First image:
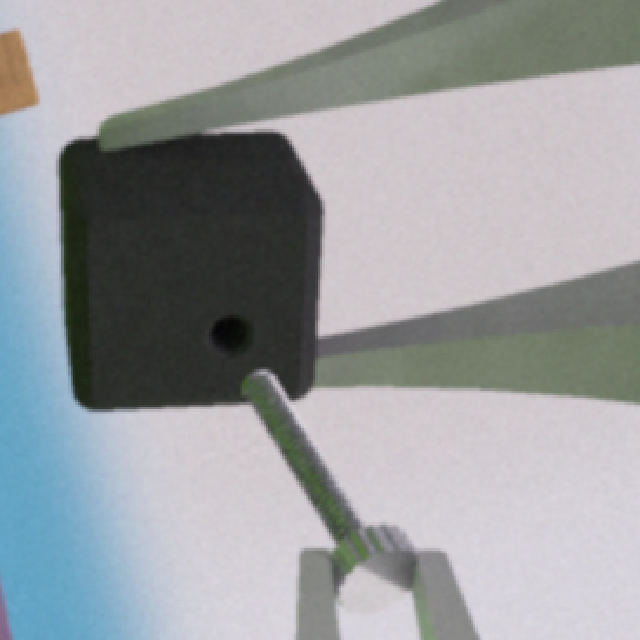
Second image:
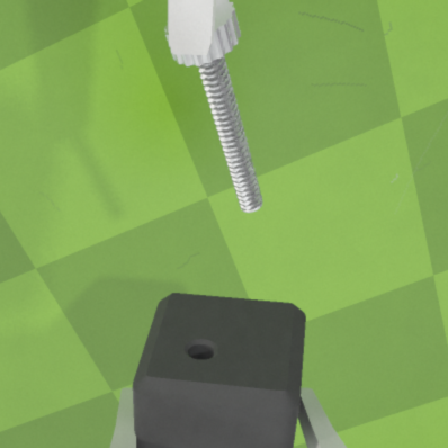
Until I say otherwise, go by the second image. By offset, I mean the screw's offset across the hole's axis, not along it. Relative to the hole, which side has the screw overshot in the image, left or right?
Right
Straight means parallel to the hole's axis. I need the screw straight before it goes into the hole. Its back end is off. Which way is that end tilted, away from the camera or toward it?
Toward the camera.
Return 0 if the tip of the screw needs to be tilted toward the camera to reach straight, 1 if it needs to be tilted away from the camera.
0
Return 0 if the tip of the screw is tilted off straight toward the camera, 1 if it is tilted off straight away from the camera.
1
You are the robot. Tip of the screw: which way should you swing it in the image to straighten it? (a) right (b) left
b
